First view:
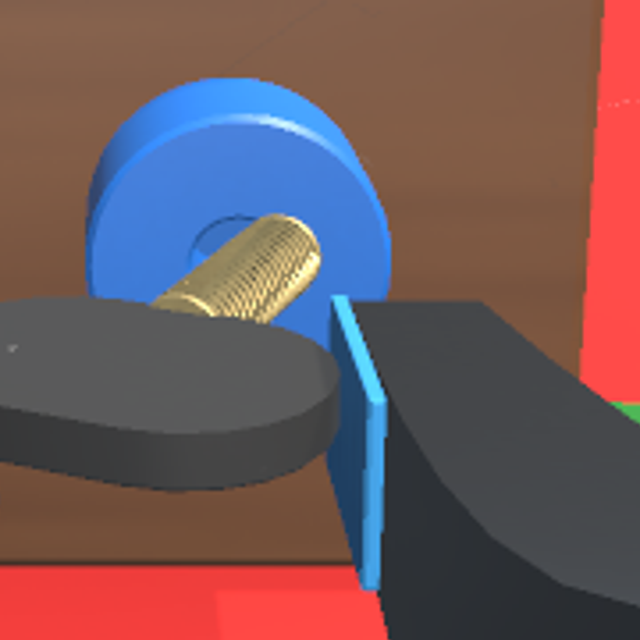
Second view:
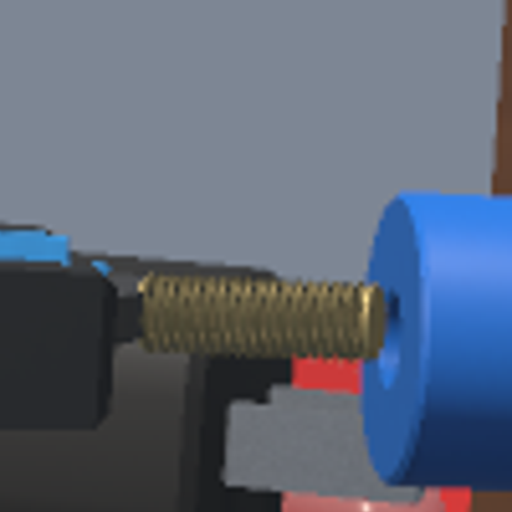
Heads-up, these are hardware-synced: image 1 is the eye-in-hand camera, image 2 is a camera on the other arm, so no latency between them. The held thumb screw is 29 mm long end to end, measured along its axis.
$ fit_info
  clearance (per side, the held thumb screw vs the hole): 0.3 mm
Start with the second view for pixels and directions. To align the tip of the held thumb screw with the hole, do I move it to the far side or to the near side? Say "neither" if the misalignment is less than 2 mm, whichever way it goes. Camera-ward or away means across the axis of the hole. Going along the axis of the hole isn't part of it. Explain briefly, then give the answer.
The second view: tip at (377, 322), hole at (389, 338)
The first view: tip at (283, 253), hole at (238, 265)
Let g be the gap along the axis, d the offset away from the second view's camera, and s the offset downward in the second view
s ≈ -0.9 mm
In the second view it looks 0.8 mm out along the axis: 0.98 g + 0.21 d = 0.8
In the first view it looks 2.7 mm across the axis (right is positive): -0.99 d - 0.13 s = 2.7
Solving: g = 1.4 mm, d = -2.6 mm
Answer: far side
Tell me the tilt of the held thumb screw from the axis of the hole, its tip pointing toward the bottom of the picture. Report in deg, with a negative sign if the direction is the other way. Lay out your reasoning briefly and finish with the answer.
Tip at (377, 322)
10 mm back along its center line: (218, 316)
If it were straight, that would be at (213, 314)
The difference has a component of 1.8 px toward the bottom of the picture
At about 16.48 px/mm, that's 1.8 / 16.48 = 0.1 mm
Its tail end leans asin(0.1 / 10) = 1° that way, so its tip points toward the top of the picture
Answer: -1
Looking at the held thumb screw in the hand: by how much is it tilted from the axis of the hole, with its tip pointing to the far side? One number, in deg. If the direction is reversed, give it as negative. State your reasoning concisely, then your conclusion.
If it were straight, the held thumb screw would be seen about 78° from end-on
It's seen about 104° from end-on
Its tail end leans 104 - 78 = 26° to the far side, so its tip points to the near side
Answer: -26
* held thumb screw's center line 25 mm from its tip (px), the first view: (93, 412)
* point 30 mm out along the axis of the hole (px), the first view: (281, 456)
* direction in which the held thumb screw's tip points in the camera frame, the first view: [0.43, -0.29, 0.85]
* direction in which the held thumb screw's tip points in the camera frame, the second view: [0.94, 0.02, -0.34]
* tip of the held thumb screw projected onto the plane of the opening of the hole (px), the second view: (399, 323)
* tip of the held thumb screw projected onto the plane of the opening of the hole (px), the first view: (281, 246)
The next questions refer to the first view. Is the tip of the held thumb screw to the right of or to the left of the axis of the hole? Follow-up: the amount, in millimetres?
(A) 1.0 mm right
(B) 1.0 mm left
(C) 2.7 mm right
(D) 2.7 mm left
C
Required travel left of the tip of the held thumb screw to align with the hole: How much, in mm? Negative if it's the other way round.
2.7
